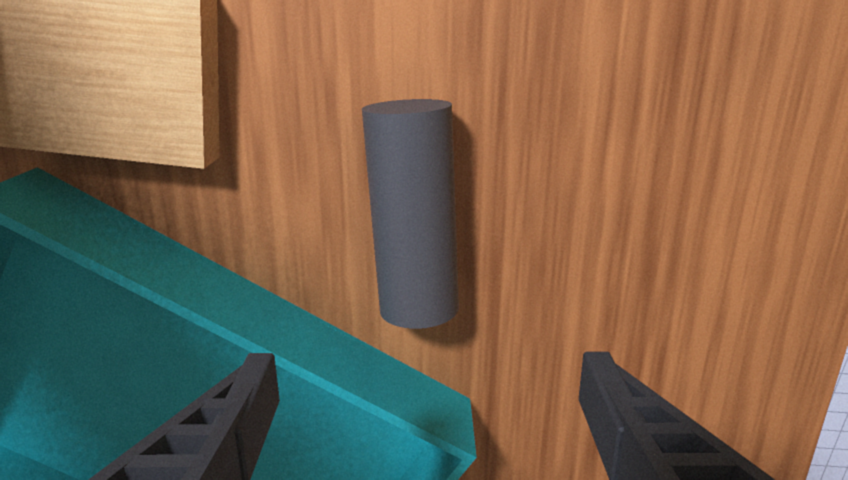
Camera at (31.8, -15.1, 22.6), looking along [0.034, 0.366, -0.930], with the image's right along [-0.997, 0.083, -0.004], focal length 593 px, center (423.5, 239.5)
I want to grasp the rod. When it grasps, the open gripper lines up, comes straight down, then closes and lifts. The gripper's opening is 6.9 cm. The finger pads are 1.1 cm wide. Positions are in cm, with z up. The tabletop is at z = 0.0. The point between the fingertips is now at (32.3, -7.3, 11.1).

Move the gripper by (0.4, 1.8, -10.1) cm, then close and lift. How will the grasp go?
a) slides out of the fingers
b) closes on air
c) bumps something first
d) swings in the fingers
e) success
e

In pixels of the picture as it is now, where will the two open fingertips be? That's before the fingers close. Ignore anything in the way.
(335, 269) and (508, 268)

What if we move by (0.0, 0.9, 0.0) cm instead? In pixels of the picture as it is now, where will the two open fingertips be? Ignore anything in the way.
(284, 408) and (579, 407)

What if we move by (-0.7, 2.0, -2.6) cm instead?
(337, 381) and (584, 380)
